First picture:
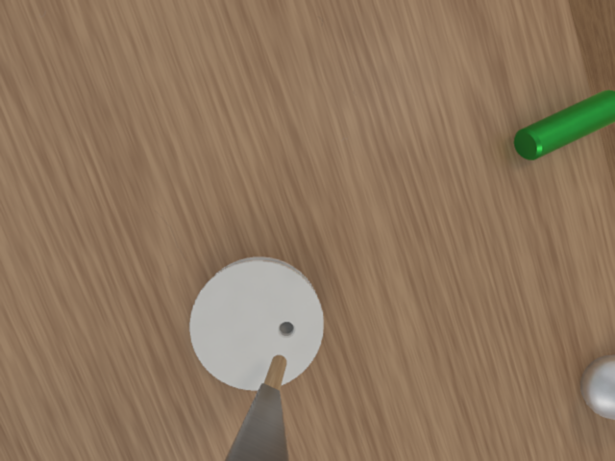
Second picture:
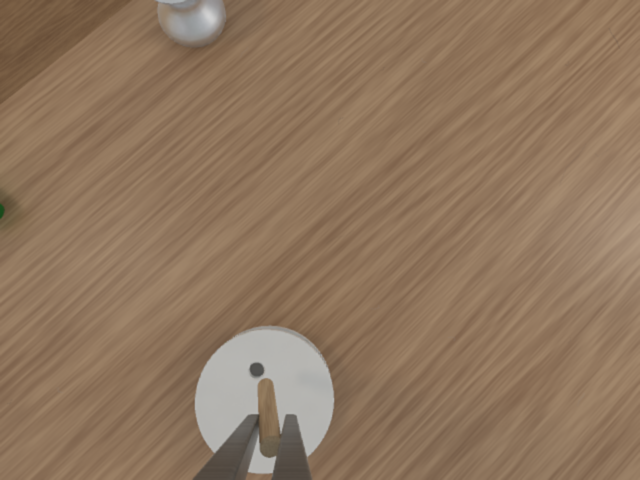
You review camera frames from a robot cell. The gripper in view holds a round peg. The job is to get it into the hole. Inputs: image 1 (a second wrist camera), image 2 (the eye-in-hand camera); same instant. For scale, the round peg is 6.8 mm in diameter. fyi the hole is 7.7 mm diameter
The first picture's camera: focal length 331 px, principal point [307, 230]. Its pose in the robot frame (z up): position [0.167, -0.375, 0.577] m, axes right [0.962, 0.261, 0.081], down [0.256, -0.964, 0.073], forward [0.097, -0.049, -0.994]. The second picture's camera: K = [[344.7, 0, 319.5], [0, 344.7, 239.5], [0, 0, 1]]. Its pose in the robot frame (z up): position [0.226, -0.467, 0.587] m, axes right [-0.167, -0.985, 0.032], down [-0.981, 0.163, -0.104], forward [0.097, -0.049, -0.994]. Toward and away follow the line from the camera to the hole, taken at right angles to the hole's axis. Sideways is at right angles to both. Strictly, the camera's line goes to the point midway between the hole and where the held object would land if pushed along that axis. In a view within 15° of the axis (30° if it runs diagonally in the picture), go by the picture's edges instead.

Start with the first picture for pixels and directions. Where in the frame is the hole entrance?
[286, 329]
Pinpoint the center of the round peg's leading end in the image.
[279, 362]
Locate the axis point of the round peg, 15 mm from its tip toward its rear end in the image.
[272, 383]
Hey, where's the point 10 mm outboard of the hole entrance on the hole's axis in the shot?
[286, 337]
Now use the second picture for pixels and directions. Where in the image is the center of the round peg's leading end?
[265, 386]
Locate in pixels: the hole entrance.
[256, 370]
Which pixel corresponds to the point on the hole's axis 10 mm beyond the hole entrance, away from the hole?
[252, 376]
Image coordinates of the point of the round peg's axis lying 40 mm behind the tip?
[270, 441]
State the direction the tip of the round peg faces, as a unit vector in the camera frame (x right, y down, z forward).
[-0.19, -0.01, 0.98]
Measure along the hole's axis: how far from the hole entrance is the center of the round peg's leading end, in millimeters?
21.7 mm
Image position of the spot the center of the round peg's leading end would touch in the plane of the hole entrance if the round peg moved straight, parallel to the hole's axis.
[271, 371]
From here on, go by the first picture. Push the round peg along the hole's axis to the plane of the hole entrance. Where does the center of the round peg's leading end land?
[279, 341]
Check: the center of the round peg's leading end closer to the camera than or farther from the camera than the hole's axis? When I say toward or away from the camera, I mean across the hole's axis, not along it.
Farther
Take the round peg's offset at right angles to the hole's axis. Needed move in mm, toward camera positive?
6.3 mm
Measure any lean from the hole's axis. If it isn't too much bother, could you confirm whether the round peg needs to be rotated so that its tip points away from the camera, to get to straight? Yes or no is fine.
Yes
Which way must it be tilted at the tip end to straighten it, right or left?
left
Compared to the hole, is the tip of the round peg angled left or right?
Right.
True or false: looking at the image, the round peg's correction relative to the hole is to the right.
True
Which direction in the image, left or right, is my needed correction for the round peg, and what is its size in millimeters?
Right, 3.6 mm
